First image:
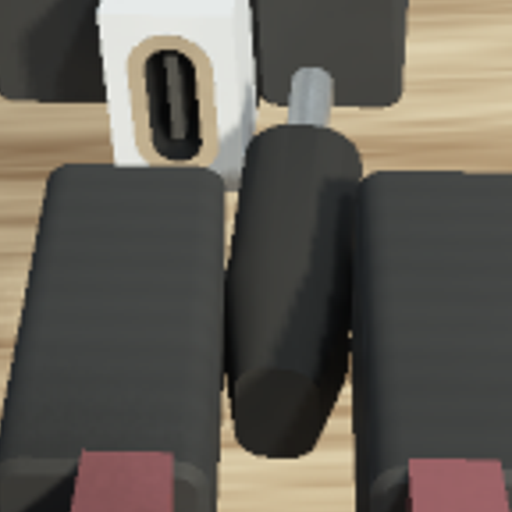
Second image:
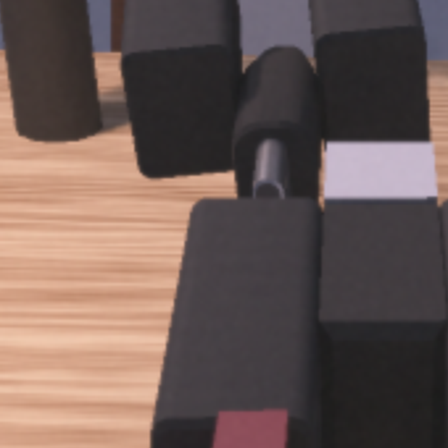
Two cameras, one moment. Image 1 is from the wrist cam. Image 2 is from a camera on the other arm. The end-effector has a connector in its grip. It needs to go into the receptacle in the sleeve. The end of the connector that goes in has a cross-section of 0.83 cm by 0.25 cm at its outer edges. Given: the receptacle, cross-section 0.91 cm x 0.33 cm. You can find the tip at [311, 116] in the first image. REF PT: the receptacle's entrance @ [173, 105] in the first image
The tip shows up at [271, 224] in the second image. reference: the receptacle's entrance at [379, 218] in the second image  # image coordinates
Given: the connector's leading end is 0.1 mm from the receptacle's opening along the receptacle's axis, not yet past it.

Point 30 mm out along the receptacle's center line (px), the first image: [99, 463]
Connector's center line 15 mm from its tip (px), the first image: [292, 279]
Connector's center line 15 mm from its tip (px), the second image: [279, 131]
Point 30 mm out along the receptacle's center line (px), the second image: [376, 51]
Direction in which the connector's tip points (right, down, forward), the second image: [0.00, 0.43, -0.90]
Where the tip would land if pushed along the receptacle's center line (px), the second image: [271, 225]
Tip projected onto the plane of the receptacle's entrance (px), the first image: [311, 115]

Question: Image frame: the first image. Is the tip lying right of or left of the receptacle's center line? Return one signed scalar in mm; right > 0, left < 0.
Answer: 8.8

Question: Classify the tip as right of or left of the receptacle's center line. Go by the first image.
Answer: Right

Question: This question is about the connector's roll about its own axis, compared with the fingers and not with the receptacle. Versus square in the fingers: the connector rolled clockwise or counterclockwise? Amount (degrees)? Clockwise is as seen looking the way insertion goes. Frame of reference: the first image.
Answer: 0 degrees

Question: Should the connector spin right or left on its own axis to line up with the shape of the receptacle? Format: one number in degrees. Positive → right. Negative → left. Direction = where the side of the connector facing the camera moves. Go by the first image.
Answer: -3
